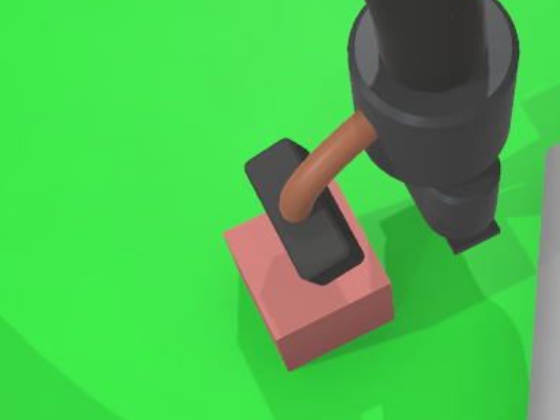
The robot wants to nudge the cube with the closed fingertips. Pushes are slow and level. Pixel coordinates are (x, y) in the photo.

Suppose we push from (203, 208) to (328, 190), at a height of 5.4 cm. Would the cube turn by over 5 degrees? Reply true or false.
true
